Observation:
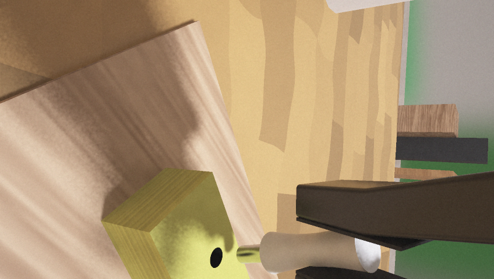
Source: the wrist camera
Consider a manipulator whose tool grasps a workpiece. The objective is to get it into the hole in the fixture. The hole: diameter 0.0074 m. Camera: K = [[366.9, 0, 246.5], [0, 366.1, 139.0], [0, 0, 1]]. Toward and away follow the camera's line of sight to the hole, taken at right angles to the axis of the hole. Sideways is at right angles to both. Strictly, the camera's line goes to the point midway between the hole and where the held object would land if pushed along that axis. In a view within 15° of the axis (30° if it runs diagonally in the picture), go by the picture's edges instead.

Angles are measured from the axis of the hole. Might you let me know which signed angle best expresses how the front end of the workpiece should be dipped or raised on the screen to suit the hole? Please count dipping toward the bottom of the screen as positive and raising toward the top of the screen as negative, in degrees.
-11.2°
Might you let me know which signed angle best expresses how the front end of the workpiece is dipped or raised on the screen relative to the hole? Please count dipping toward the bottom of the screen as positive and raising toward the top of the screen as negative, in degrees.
+11.2°
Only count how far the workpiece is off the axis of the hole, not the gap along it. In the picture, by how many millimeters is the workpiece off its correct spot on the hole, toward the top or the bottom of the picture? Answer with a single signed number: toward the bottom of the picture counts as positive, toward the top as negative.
-3.2 mm
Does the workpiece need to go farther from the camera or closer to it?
Closer to the camera, by 6.9 mm.
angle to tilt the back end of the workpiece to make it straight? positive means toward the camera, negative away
-15.1°
